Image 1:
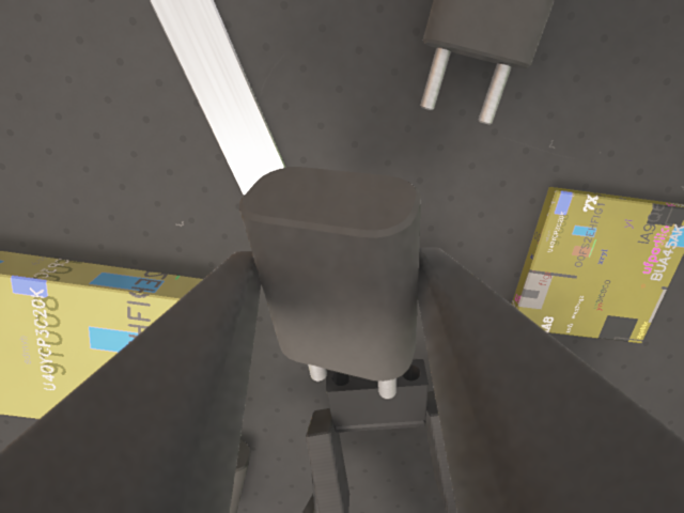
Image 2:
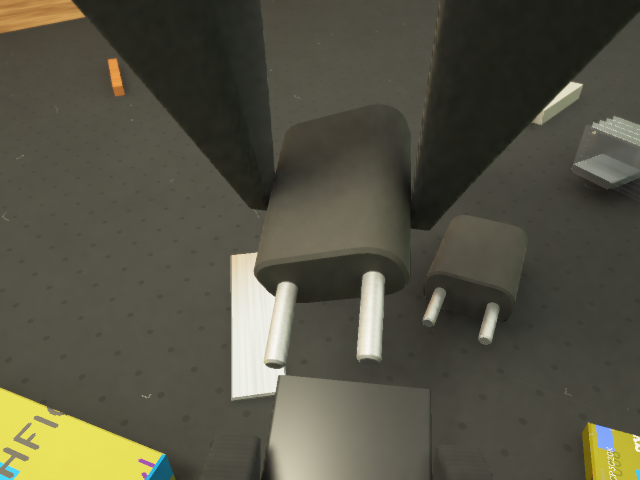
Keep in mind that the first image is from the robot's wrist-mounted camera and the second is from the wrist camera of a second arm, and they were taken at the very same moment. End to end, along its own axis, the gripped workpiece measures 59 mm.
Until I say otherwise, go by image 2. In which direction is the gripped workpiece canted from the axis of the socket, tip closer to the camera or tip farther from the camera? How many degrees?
0°
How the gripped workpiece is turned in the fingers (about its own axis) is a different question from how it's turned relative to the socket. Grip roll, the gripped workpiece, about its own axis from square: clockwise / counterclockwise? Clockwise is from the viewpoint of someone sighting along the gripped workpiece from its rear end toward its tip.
clockwise
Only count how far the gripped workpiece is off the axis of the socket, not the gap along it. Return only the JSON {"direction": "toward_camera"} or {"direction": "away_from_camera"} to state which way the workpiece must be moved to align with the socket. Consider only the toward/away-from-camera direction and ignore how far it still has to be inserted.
{"direction": "away_from_camera"}
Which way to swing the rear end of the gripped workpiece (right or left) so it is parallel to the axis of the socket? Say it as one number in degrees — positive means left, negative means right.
0
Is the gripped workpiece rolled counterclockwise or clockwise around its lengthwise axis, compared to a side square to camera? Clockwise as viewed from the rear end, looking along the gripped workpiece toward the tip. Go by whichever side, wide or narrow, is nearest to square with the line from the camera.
clockwise
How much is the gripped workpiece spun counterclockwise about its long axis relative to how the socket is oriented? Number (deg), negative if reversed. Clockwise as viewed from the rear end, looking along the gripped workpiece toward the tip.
-20
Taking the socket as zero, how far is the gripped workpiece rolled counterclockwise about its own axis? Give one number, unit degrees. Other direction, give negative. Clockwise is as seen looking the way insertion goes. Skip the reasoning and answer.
-20
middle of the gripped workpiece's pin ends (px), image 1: (352, 383)
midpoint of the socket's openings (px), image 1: (375, 375)
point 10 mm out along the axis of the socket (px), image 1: (374, 353)
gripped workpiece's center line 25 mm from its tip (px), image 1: (344, 321)
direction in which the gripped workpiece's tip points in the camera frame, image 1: [0.09, 0.75, 0.66]
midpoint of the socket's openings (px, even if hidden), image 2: (353, 389)
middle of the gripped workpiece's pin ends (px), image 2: (319, 363)
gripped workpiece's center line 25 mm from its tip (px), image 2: (332, 250)
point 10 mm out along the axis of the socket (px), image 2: (356, 338)
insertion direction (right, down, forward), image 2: [-0.11, 0.82, -0.57]
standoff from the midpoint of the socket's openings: 2.8 mm
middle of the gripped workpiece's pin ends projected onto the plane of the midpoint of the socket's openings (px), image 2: (317, 379)
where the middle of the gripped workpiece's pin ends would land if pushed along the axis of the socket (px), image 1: (353, 389)
